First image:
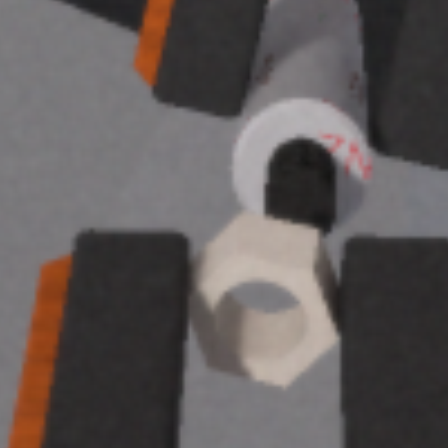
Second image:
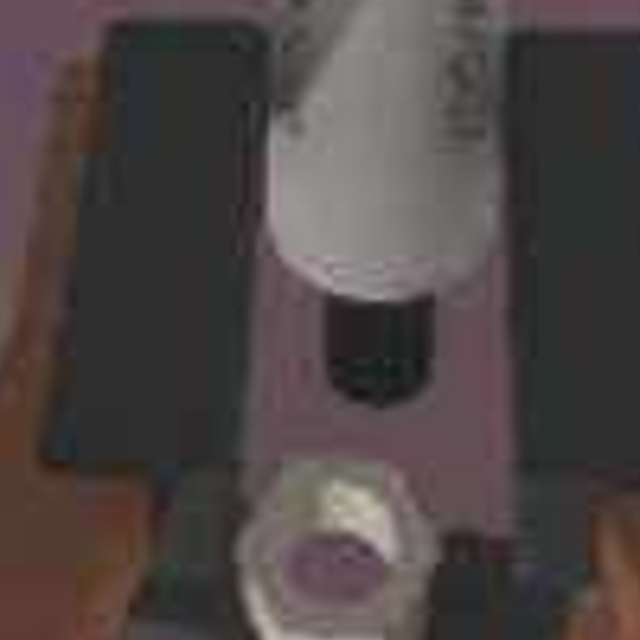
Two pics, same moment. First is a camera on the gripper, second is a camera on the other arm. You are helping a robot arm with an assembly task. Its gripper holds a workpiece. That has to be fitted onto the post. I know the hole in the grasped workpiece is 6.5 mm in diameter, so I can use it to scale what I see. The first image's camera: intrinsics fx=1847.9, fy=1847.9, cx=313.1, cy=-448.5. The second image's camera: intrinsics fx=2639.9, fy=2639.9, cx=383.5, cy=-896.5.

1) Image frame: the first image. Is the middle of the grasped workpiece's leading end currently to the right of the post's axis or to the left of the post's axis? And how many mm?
2.1 mm left
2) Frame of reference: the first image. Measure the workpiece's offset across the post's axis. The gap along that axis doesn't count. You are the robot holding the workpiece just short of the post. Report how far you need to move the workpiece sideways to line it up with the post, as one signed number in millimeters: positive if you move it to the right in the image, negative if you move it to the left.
+2.1 mm
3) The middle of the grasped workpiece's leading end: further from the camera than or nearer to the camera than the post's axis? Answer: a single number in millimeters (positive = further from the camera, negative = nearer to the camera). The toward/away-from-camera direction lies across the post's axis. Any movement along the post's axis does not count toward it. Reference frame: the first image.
0.2
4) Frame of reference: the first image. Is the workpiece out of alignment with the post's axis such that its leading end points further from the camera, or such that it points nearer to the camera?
Nearer
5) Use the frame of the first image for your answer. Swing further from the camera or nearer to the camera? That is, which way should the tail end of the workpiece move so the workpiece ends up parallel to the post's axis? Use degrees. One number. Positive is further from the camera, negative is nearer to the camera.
-16
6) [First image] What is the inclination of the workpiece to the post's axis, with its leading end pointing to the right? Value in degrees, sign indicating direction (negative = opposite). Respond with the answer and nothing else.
3
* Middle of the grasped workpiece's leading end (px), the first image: (268, 274)
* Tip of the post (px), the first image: (300, 210)
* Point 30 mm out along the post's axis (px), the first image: (293, 375)
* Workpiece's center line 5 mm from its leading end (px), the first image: (260, 320)
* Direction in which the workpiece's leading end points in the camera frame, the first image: [0.08, -0.26, 0.96]
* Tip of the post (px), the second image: (378, 367)
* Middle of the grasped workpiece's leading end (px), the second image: (337, 544)
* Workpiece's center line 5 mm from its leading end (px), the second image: (336, 587)
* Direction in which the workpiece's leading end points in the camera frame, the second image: [0.03, -0.81, -0.59]
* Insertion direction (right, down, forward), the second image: [0.02, -0.94, -0.33]
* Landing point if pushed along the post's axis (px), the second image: (340, 357)
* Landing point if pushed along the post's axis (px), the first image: (273, 211)
